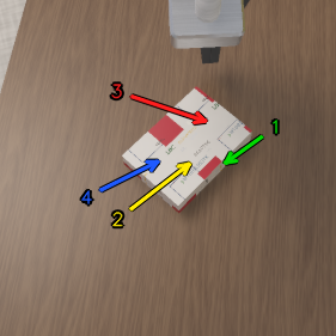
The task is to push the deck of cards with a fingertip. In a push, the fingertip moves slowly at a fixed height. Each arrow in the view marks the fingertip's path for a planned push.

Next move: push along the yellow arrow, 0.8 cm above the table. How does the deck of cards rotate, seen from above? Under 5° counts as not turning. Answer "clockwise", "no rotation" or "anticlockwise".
anticlockwise
